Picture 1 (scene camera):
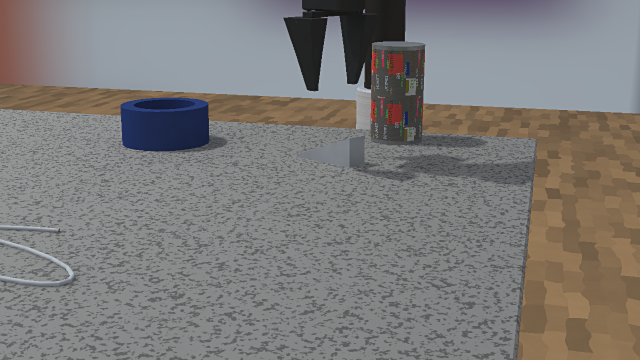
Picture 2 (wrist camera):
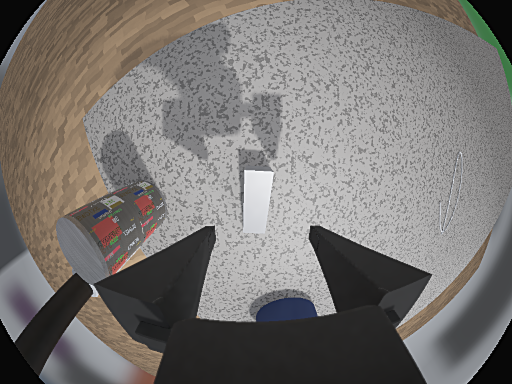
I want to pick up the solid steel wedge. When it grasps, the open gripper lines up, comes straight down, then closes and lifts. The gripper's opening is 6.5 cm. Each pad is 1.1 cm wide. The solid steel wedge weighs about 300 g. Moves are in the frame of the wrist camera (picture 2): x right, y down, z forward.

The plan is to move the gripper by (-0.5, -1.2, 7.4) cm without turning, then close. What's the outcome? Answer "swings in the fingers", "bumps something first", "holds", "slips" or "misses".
holds
